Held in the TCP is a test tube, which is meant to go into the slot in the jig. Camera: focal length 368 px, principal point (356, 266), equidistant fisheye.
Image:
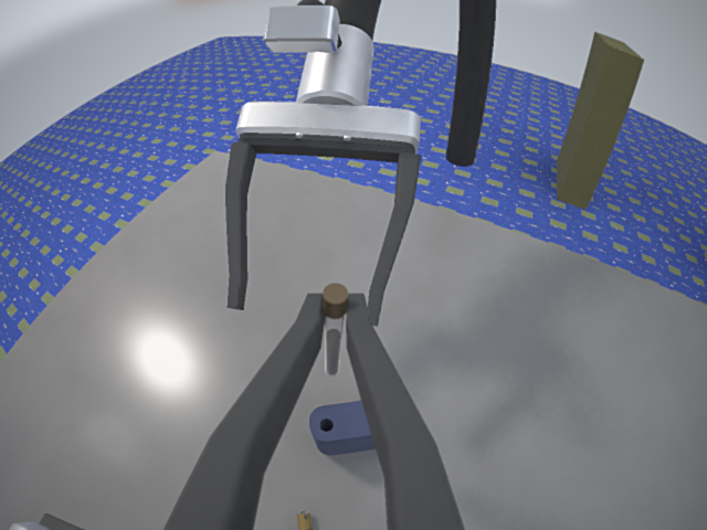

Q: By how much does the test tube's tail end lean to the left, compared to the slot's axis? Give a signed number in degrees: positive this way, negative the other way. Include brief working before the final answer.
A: Tip at (332, 370)
50 mm back along its center line: (333, 329)
If it were straight, that would be at (326, 324)
The difference has a component of 6.4 px to the right
At about 2.13 px/mm, that's 6.4 / 2.13 = 3.0 mm
Its tail end leans asin(3.0 / 50) = 3° that way, so its tip points to the left
So: -3

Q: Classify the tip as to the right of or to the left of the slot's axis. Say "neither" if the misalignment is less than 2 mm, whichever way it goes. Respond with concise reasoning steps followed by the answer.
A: Tip at (332, 370), slot at (326, 425)
Gap along the axis ≈ 63.6 mm
Pushed straight in, it lands at (337, 407)
Its miss has a component of 13.6 px to the right
Scale that way ≈ 1.38 px/mm
Offset = 13.6 / 1.38 = 9.9 mm
So: right

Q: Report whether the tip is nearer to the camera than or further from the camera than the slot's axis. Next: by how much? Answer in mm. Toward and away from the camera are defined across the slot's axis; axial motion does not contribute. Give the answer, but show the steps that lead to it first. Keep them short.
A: Tip at (332, 370), slot at (326, 425)
Gap along the axis ≈ 63.6 mm
Pushed straight in, it lands at (337, 407)
Its miss has a component of 15.4 px further from the camera
Scale that way ≈ 1.27 px/mm
Offset = 15.4 / 1.27 = 12.1 mm
So: 12.1 mm further

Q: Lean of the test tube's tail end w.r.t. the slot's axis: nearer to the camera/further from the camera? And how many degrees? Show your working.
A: If it were straight, the test tube would be seen about 26° from end-on
It's seen about 23° from end-on
Its tail end leans 26 - 23 = 3° nearer to the camera, so its tip points further from the camera
So: 3° nearer

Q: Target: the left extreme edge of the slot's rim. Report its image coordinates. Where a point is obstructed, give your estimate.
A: (319, 426)

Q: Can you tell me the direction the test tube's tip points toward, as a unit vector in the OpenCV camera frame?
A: [-0.07, 0.63, 0.77]

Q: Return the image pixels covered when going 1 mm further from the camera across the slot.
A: 1.3

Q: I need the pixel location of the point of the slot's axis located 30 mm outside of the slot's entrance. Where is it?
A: (323, 411)

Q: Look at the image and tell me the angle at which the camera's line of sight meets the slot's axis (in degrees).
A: 18
